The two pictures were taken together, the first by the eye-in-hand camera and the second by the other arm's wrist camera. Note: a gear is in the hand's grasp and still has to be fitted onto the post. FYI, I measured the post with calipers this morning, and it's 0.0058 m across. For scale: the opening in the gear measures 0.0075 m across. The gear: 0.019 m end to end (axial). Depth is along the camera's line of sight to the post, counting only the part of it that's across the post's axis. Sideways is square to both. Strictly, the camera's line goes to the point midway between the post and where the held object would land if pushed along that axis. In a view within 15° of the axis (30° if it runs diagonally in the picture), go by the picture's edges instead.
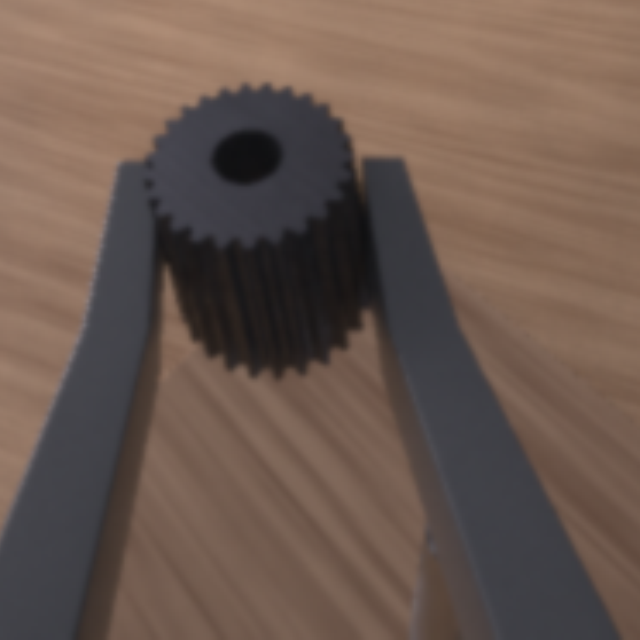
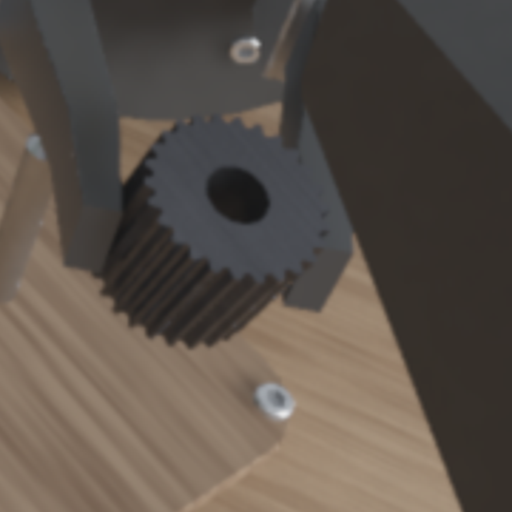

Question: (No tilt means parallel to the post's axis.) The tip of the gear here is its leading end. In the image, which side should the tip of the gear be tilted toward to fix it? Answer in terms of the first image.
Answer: Left
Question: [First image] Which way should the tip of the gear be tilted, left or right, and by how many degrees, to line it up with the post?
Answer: Left, 7 degrees
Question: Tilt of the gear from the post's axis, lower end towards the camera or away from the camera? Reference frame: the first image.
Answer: towards
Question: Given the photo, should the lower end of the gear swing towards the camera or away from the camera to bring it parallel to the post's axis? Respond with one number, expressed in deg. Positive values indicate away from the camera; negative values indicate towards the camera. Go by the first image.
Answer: 10
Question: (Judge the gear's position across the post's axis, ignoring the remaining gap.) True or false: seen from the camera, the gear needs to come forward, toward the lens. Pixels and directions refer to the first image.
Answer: True
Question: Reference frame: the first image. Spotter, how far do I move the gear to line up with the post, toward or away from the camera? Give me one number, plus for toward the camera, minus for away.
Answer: +18.1 mm
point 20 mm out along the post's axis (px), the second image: (87, 31)
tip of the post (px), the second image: (49, 139)
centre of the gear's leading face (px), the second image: (172, 267)
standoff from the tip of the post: 2.7 mm
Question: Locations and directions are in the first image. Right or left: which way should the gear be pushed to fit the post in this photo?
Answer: It should be pushed to the right.
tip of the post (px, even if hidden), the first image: (459, 529)
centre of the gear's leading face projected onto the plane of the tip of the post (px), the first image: (274, 294)
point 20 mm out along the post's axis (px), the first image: (479, 436)
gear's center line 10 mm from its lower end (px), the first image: (259, 216)
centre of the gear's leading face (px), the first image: (273, 282)
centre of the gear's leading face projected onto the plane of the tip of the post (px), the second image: (166, 280)
